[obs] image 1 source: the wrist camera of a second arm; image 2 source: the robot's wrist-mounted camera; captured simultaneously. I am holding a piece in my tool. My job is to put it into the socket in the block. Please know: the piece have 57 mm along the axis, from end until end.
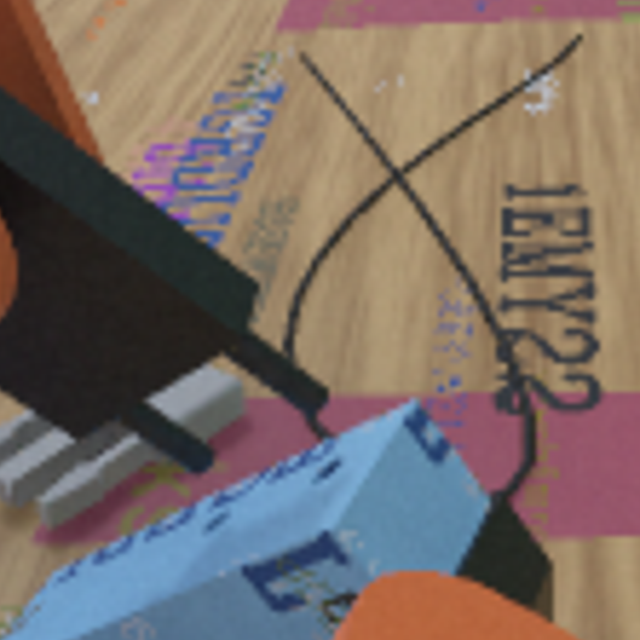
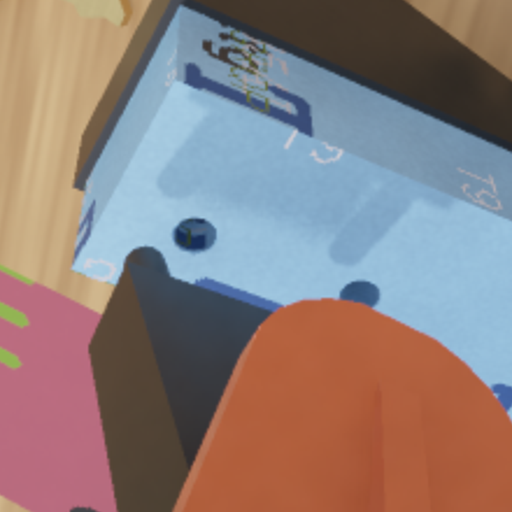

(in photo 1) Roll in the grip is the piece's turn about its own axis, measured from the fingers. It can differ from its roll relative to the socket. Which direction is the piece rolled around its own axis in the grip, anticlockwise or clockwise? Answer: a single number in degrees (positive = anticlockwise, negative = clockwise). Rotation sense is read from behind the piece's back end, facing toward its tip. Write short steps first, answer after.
Across its tip, its midline runs from (258, 447) to (264, 421)
Square in the fingers, that would run from (258, 447) to (264, 421)
So it's rolled about 0°
Answer: 0
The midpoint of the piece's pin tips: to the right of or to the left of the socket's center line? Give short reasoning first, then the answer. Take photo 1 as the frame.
Tip at (261, 434), socket at (269, 496)
Gap along the axis ≈ 7.8 mm
Pushed straight in, it lands at (299, 483)
Its miss has a component of 31.8 px to the right
Scale that way ≈ 8.12 px/mm
Offset = 31.8 / 8.12 = 3.9 mm
Answer: Right
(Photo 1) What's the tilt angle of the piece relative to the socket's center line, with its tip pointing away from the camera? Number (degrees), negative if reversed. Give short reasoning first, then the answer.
If it were straight, the piece would be seen about 77° from end-on
It's seen about 63° from end-on
Its back end leans 77 - 63 = 14° nearer to the camera, so its tip points further from the camera
Answer: 14
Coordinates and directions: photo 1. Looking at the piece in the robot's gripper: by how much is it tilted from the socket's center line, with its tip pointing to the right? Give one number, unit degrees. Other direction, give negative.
15
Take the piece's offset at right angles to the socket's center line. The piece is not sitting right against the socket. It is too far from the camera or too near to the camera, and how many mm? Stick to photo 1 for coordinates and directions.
Too near to the camera, by 3.8 mm.
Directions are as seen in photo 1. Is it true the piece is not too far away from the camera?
Yes
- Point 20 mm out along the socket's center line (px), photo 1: (170, 372)
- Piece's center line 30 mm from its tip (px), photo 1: (67, 297)
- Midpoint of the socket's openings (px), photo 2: (279, 267)
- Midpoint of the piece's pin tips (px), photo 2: (235, 295)
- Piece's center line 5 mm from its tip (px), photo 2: (244, 313)
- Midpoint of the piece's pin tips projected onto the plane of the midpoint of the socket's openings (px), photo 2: (235, 249)
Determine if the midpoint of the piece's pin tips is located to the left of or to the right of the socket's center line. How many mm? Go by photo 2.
Left, 4.7 mm
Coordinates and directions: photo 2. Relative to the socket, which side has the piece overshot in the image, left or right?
Left
